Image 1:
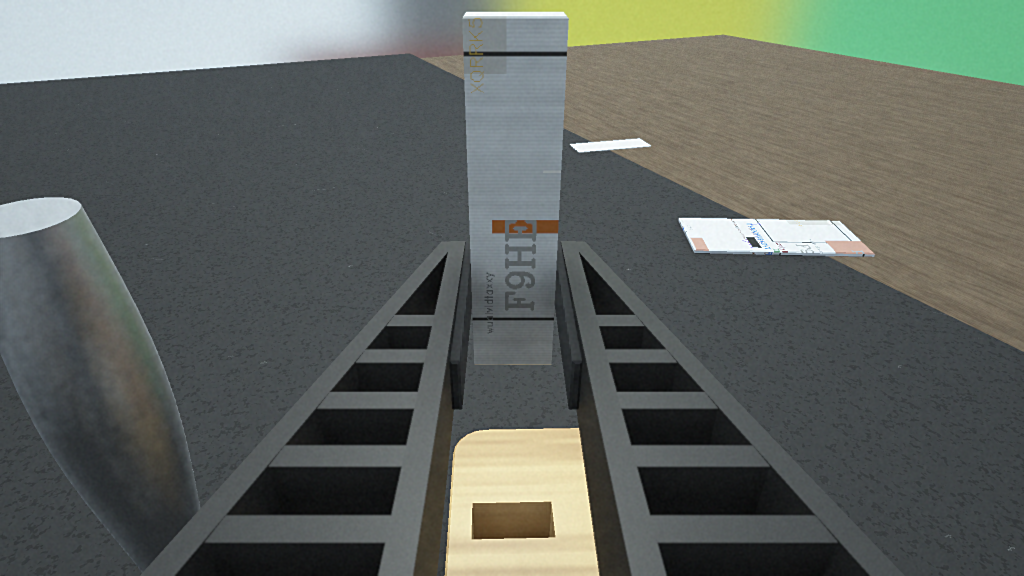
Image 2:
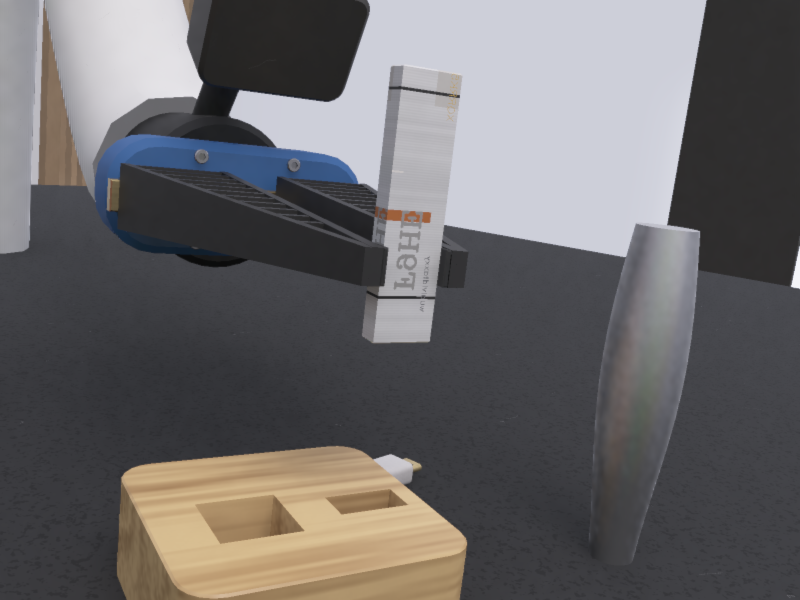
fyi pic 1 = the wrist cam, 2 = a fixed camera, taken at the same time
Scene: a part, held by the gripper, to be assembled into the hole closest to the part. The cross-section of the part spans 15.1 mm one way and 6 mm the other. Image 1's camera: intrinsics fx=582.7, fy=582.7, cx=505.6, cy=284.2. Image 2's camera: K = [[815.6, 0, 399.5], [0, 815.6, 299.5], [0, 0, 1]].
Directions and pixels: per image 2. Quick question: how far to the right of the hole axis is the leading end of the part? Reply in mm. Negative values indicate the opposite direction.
2.6
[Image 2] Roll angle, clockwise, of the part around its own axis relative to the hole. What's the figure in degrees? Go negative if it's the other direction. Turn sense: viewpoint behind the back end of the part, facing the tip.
1
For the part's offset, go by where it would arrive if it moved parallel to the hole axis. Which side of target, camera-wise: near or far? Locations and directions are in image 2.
Near.
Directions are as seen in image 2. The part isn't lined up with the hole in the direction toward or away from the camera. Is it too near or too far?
Too near
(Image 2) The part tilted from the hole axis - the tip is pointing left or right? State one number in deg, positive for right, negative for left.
0
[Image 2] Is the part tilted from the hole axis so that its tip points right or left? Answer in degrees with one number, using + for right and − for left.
0
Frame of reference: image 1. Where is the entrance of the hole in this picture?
[512, 519]
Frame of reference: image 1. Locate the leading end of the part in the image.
[512, 356]
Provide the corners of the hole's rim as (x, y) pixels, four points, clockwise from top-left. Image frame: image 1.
[472, 503], [551, 501], [555, 537], [471, 539]
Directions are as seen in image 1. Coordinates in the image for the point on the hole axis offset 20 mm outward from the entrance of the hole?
[513, 458]
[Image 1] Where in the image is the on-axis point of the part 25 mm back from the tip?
[513, 244]
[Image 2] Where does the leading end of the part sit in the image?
[395, 340]
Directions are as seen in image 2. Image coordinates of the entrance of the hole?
[366, 501]
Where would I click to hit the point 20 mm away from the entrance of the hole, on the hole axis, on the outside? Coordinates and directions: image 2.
[375, 426]
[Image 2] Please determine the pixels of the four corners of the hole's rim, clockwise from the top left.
[324, 497], [389, 489], [408, 504], [341, 514]
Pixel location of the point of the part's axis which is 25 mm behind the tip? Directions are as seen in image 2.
[407, 235]
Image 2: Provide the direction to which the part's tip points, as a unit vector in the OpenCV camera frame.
[-0.11, 0.98, 0.19]
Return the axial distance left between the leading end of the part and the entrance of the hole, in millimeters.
43.5
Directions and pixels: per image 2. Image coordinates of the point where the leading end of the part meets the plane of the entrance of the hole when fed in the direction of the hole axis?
[376, 509]
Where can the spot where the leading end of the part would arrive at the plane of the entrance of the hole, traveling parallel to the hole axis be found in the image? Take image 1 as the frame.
[511, 502]
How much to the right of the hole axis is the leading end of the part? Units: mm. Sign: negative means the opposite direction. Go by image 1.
-0.3
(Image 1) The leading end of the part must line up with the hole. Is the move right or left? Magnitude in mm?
0.3 mm right
